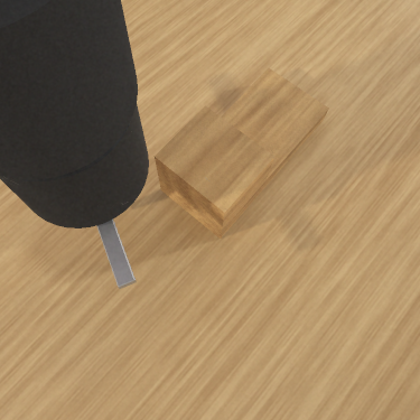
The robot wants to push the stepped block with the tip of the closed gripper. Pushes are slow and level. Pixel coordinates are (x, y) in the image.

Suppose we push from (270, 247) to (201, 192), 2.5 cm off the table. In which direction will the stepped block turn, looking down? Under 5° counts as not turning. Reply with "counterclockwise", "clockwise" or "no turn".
clockwise
